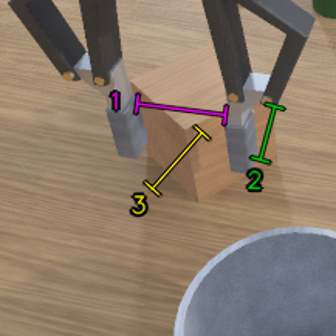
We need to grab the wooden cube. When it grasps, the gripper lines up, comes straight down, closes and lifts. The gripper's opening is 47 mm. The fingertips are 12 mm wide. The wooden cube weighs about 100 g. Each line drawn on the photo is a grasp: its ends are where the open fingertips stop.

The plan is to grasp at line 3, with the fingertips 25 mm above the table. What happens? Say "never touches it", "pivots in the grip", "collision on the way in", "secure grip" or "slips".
collision on the way in
